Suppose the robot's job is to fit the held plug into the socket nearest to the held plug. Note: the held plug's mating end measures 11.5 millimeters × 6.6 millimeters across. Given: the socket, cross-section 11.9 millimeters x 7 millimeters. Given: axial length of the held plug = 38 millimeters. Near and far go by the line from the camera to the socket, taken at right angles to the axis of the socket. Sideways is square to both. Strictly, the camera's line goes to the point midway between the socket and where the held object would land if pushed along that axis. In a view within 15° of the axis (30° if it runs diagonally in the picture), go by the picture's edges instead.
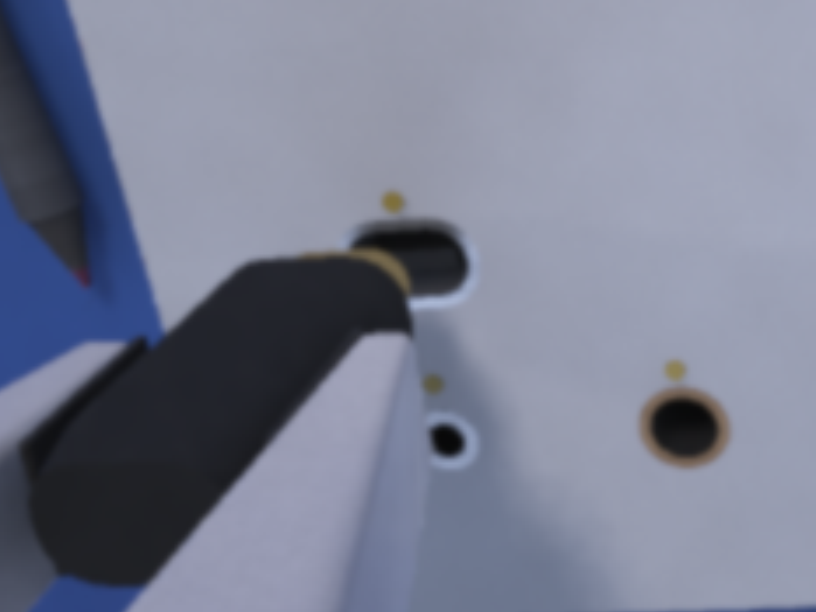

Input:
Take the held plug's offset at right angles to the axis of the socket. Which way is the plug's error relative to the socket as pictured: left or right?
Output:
Left
